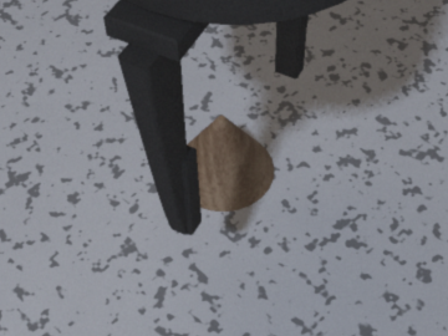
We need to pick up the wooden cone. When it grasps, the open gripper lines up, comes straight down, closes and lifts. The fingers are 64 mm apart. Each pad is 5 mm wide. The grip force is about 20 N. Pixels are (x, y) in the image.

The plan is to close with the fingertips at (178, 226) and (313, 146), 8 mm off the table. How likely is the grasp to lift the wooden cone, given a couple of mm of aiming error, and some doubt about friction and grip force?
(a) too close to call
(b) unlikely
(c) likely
b
